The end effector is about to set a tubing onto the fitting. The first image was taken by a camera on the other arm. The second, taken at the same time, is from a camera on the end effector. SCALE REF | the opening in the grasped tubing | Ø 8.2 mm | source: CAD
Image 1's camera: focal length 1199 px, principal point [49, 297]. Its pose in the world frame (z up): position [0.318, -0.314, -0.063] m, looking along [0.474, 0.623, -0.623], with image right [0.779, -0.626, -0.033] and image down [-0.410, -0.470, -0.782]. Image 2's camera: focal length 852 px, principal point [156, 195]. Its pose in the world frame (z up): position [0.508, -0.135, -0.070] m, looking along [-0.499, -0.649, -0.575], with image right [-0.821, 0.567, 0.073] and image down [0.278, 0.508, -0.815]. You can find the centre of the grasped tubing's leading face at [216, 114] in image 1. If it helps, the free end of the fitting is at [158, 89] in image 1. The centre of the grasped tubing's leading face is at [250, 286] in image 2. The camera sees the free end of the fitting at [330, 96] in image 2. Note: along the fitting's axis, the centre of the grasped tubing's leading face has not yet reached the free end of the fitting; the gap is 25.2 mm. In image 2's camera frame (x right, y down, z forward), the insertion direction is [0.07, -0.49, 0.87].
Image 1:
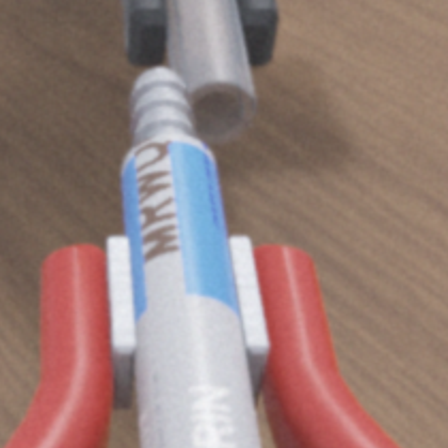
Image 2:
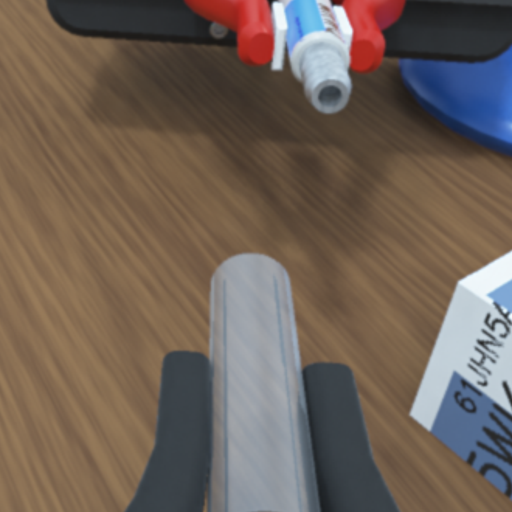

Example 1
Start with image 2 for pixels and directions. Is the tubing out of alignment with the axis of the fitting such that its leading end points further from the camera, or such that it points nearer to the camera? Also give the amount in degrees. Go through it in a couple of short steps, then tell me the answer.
If it were straight, the tubing would be seen about 35° from end-on
It's seen about 33° from end-on
Its tail end leans 35 - 33 = 2° nearer to the camera, so its leading end points further from the camera
Answer: further, 2 deg
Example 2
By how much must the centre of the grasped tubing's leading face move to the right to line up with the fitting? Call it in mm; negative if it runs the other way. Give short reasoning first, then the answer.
Leading end at [250, 286], fitting at [330, 96]
Gap along the axis ≈ 25.2 mm
Pushed straight on, it lands at [246, 203]
Its miss has a component of 98.4 px to the left
Scale that way ≈ 5.89 px/mm
Offset = 98.4 / 5.89 = 16.7 mm
Answer: +16.7
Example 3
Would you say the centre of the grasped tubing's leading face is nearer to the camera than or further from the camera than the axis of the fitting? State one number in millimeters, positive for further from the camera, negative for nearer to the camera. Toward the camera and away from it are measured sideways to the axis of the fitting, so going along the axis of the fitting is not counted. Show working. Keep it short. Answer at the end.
Image 2: leading end at [250, 286], fitting at [330, 96]
Image 1: leading end at [216, 114], fitting at [158, 89]
Let g be the gap along the axis, d the offset away from image 2's camera, and s the offset to the right in image 2
s ≈ -16.7 mm
In image 2 it looks 24.3 mm out along the axis: 0.4 g + 0.91 d + 0.13 s = 24.3
In image 1 it looks -4.8 mm out along the axis: 0.57 g - 0.76 d + 0.33 s = -4.8
Solving: g = 25.2 mm, d = 18.0 mm
Answer: +18.0
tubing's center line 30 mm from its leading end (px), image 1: [199, 4]
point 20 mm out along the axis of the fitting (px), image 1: [149, 5]
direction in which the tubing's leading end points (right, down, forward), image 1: [0.00, 0.72, -0.69]
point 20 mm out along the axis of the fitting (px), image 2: [345, 149]
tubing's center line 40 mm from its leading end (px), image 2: [261, 485]
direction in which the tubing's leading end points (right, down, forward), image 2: [0.07, -0.46, 0.89]
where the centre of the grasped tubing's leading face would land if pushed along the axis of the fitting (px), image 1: [235, 222]
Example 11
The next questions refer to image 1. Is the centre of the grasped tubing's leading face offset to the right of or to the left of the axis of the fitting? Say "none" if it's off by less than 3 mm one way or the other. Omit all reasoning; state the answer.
right
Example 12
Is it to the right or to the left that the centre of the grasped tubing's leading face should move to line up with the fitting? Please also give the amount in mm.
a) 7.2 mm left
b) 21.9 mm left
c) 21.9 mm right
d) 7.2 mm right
a
